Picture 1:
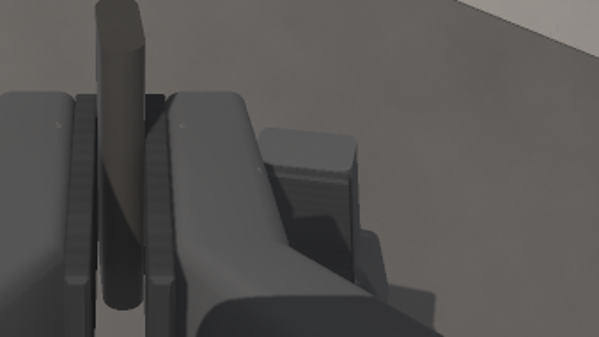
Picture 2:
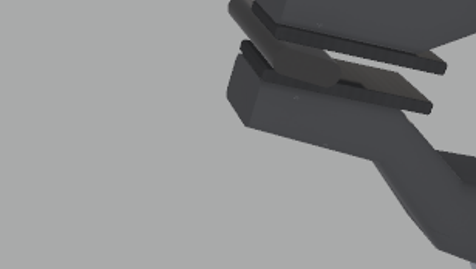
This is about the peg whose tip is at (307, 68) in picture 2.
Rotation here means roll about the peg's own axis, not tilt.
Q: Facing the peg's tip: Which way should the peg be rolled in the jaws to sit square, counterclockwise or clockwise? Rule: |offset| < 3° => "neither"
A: counterclockwise
